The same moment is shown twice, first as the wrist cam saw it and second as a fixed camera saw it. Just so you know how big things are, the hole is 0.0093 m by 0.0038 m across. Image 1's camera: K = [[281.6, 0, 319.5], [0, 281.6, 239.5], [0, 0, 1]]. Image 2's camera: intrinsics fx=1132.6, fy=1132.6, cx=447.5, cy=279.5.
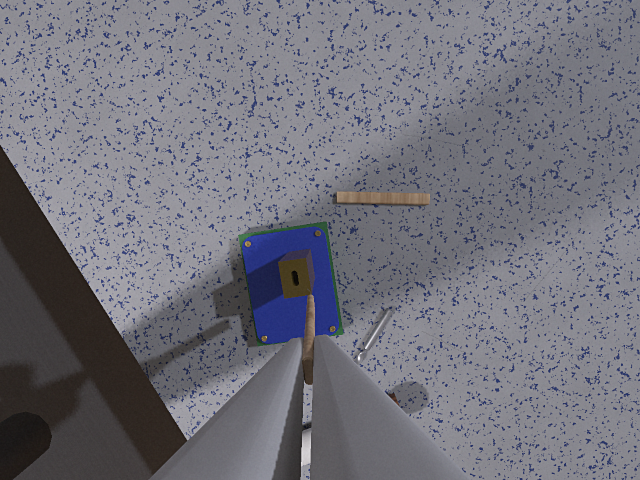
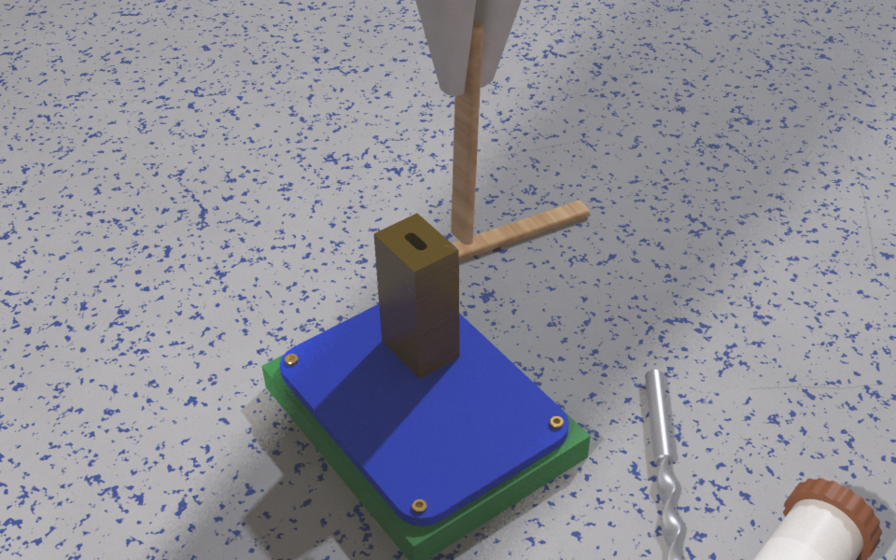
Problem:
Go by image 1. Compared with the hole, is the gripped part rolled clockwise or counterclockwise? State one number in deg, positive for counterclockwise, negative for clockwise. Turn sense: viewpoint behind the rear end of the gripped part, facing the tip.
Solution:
-2

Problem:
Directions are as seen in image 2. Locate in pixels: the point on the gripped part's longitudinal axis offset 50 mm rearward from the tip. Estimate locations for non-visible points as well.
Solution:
(467, 95)

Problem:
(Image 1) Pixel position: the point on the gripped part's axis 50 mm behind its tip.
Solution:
(309, 340)

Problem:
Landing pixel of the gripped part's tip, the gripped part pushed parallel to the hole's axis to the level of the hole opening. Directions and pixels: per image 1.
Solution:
(311, 298)

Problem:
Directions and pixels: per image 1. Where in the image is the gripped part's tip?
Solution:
(311, 302)

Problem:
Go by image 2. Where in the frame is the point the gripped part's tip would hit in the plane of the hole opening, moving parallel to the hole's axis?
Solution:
(462, 254)

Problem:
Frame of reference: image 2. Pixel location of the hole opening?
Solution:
(415, 241)

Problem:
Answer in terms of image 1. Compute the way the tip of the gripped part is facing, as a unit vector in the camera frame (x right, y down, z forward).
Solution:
[-0.02, -0.08, 1.00]

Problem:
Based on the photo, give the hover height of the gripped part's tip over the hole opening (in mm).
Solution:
6.9 mm

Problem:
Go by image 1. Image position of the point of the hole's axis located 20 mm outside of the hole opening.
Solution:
(290, 286)

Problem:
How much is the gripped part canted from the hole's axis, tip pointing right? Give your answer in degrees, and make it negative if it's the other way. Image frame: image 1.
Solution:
-2

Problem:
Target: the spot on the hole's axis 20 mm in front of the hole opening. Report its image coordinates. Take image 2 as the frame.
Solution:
(413, 190)

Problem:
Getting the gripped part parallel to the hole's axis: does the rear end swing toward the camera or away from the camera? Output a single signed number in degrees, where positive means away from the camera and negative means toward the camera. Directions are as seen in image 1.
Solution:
+1

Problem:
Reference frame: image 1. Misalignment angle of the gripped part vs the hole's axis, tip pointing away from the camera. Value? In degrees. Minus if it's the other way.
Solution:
+1

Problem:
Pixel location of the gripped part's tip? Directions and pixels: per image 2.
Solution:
(461, 237)

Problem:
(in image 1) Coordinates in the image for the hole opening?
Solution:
(295, 278)

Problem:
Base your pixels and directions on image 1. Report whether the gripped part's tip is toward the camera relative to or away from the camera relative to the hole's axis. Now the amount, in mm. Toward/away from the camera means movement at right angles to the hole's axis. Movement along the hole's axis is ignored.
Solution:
away, 8.6 mm

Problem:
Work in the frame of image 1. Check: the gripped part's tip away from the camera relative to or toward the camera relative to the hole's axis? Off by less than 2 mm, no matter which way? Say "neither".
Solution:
away
